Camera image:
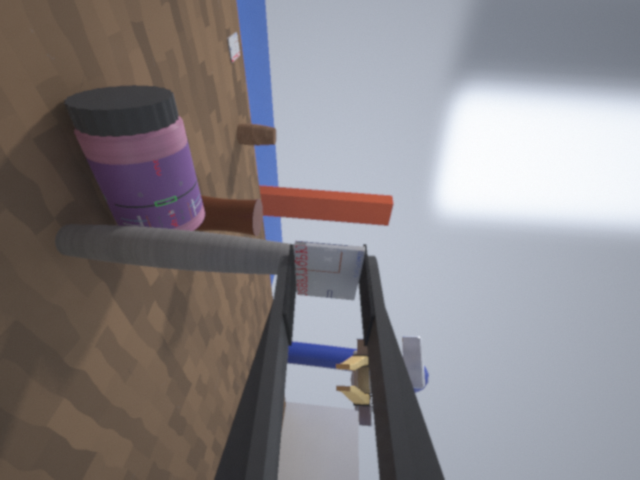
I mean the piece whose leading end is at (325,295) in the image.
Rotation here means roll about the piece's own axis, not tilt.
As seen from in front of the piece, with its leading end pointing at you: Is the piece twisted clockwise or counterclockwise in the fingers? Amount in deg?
counterclockwise, 4.5 degrees
